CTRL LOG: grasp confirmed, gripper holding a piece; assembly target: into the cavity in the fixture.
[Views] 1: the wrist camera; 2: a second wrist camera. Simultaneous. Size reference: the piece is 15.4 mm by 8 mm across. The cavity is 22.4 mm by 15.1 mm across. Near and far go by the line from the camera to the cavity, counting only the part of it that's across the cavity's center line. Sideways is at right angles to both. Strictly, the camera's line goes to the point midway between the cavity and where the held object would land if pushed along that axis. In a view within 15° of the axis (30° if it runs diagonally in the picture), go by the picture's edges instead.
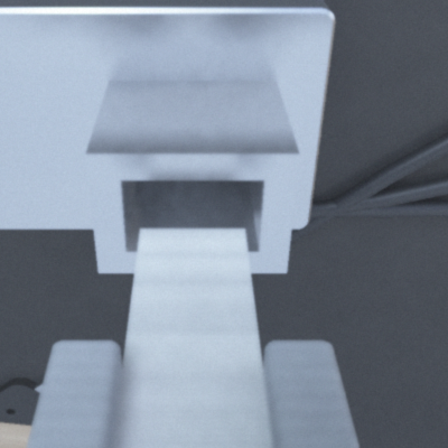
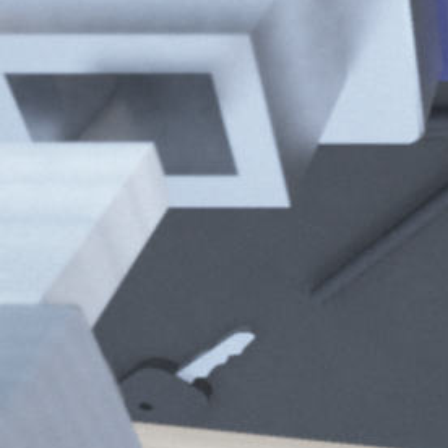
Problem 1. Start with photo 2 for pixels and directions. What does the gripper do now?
It's lined up and straight, so push it straight in.
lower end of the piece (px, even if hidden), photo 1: [192, 244]
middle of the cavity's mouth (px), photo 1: [192, 217]
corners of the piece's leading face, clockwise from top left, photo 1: [146, 229], [238, 229], [236, 260], [148, 260]
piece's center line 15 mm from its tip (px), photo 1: [192, 339]
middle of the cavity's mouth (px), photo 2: [125, 126]
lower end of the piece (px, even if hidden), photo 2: [94, 166]
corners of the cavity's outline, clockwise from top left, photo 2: [2, 72], [211, 72], [239, 176], [46, 176]
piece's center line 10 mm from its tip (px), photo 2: [26, 250]
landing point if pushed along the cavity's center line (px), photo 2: [125, 126]
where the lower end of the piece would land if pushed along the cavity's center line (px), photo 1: [192, 217]
